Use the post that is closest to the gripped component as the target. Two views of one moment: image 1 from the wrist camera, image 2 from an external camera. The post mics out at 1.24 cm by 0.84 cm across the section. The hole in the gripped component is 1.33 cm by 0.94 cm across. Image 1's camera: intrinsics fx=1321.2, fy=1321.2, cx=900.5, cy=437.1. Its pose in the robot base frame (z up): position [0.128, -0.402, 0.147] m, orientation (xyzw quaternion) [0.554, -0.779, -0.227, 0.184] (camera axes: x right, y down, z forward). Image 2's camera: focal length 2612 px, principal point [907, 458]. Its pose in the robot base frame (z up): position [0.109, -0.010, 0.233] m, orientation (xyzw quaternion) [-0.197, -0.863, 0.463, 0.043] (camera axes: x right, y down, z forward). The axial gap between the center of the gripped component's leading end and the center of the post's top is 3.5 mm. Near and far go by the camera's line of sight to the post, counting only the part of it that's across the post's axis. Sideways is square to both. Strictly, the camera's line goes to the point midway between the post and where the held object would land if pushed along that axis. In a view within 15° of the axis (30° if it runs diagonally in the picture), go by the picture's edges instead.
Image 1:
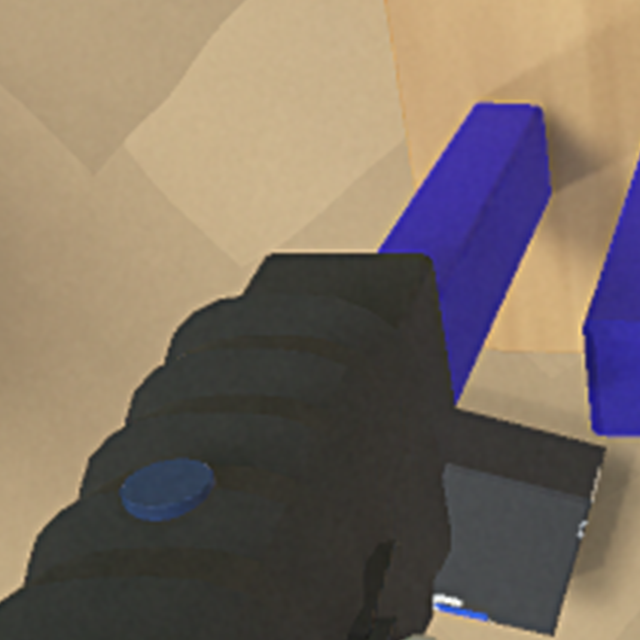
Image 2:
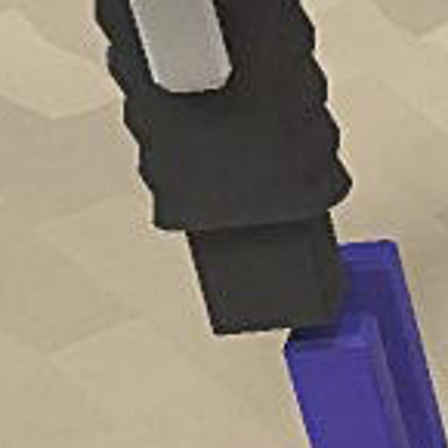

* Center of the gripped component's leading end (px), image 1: [365, 344]
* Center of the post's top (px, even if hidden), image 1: [387, 381]
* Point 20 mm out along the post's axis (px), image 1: [312, 518]
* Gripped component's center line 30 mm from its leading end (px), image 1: [269, 571]
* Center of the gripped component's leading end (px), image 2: [281, 310]
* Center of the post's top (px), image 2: [327, 327]
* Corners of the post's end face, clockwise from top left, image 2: [296, 319], [365, 312], [359, 335], [288, 342]
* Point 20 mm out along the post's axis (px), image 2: [293, 206]
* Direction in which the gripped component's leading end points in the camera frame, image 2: [0.12, 0.86, 0.49]
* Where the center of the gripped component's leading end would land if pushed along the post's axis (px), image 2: [287, 331]
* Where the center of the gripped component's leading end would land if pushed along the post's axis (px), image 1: [377, 324]
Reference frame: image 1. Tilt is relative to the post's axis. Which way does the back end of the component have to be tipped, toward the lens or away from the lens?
Away from the lens
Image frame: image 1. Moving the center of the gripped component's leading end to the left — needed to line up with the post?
No
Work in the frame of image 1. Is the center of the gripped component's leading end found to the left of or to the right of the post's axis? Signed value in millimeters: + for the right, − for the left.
-3
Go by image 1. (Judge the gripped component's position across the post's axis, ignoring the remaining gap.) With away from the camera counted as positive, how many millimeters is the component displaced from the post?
-5 mm
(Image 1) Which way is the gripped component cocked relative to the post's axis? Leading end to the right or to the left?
Left
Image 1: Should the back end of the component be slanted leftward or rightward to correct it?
It should be slanted leftward.
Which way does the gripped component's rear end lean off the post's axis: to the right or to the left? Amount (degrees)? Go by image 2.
Right, 1 deg
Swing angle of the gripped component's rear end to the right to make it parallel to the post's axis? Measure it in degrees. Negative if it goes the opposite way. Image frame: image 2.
-1
